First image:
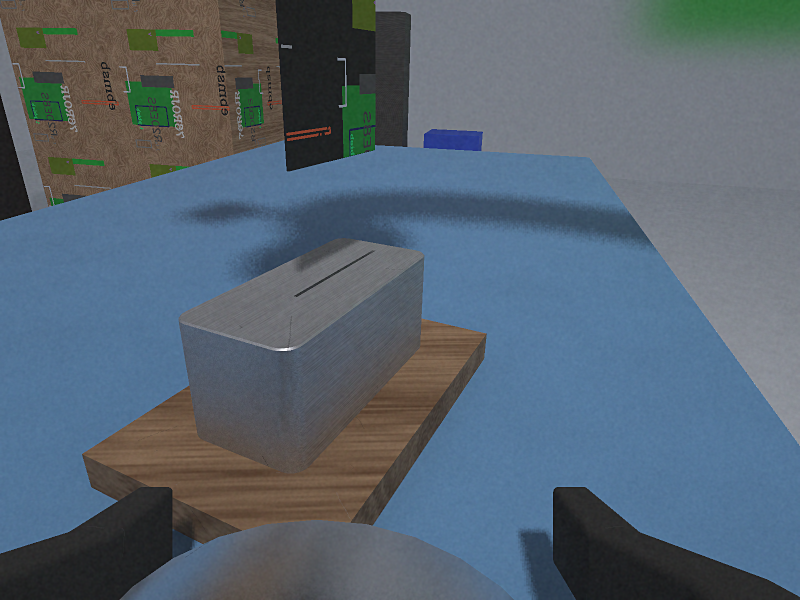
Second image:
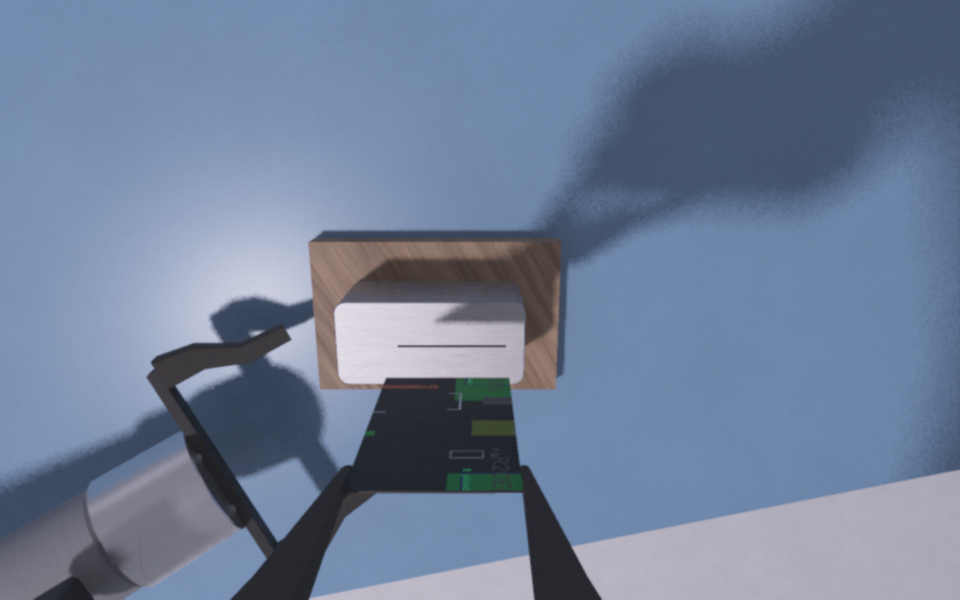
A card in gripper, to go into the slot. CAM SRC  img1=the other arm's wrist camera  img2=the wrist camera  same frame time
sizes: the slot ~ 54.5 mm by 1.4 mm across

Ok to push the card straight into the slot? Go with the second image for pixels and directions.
Yes. It's lined up and straight, so push it straight in.
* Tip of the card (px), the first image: (336, 159)
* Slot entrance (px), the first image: (339, 270)
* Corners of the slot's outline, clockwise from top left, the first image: (295, 295), (371, 250), (374, 251), (298, 296)
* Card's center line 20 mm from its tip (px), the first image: (334, 96)
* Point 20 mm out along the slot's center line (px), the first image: (338, 218)
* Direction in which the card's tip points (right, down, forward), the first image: [-0.02, 0.91, 0.41]
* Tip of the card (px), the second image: (447, 378)
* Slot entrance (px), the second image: (451, 346)
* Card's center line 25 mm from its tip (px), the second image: (444, 403)
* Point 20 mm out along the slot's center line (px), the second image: (449, 360)
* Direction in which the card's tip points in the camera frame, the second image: [0.00, -0.27, 0.96]
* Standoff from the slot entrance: 40.6 mm
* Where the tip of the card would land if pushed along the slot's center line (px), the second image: (451, 346)
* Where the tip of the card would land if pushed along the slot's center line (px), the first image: (339, 270)
